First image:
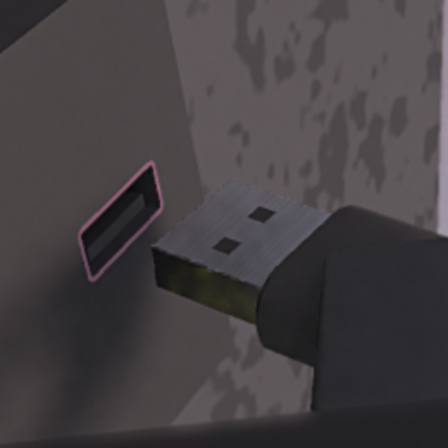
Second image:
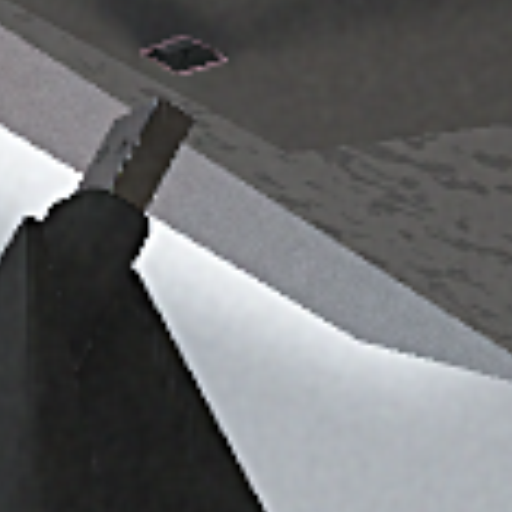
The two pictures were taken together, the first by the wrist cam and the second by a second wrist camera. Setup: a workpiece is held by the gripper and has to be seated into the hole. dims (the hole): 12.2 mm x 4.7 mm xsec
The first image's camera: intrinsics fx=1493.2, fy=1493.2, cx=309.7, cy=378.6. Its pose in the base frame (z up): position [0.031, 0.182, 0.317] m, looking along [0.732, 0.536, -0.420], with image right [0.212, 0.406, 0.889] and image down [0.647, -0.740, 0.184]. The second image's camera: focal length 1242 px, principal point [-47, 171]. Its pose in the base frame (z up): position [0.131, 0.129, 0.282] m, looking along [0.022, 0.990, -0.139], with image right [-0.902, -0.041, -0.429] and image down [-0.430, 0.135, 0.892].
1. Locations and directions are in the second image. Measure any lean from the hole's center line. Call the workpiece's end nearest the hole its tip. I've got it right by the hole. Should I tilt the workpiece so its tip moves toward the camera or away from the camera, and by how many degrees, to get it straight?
Tip toward the camera, 8.5°
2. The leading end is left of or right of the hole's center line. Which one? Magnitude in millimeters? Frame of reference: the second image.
0.0 mm
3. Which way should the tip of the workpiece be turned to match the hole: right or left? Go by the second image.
Left
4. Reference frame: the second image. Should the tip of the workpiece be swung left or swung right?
It should be swung left.
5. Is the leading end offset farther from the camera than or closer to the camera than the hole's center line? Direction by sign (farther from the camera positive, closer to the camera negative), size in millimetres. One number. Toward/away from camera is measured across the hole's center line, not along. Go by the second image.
0.0
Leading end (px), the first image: [193, 231]
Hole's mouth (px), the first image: [121, 220]
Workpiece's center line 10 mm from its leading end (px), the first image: [287, 266]
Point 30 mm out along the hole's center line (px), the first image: [426, 270]
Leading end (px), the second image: [154, 118]
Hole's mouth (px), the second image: [182, 55]
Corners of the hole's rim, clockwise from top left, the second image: [143, 53], [186, 36], [225, 58], [178, 73]
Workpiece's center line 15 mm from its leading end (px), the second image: [88, 237]
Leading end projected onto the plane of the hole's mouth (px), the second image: [183, 55]
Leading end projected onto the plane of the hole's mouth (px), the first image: [121, 219]
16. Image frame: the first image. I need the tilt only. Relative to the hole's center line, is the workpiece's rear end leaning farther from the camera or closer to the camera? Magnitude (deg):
1.4 degrees closer
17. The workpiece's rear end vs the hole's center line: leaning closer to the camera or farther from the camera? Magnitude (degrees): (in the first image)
1.4 degrees closer
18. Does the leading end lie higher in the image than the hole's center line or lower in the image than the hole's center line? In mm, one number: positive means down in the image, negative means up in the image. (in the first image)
0.0
